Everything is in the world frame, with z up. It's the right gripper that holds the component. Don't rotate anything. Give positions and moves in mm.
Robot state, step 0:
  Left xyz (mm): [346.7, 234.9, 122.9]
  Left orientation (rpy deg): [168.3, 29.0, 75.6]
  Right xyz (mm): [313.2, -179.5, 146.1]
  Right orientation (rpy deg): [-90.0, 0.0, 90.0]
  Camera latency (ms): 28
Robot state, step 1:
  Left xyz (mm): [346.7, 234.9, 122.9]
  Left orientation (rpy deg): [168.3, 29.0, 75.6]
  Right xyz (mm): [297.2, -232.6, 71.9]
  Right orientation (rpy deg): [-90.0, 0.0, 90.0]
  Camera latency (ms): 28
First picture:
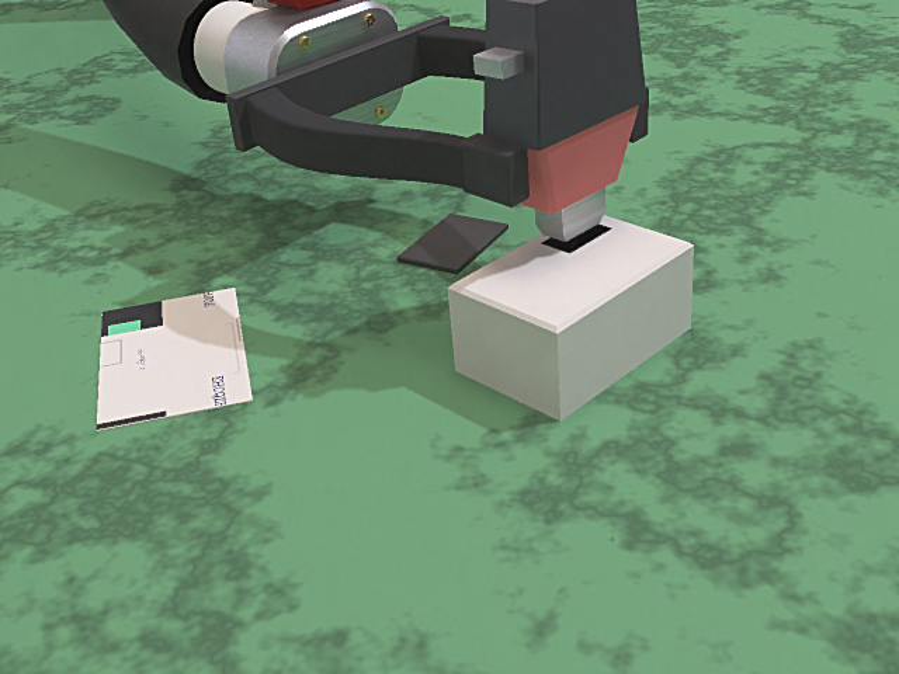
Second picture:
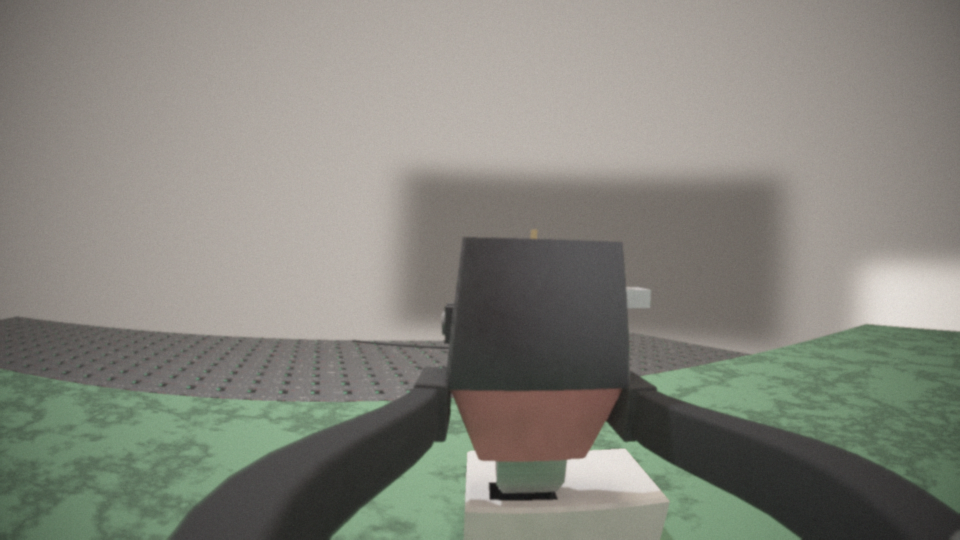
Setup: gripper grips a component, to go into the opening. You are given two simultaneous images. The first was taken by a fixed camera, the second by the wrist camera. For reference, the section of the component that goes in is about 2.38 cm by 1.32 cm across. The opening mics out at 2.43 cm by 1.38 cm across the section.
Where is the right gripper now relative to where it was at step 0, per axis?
[-16.0, -53.1, -74.2]
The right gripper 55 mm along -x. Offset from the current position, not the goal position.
[-55.0, 0.0, 0.0]
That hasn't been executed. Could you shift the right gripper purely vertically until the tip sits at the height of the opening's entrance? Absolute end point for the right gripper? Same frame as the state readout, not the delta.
[297.2, -232.6, 68.5]
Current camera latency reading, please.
28 ms
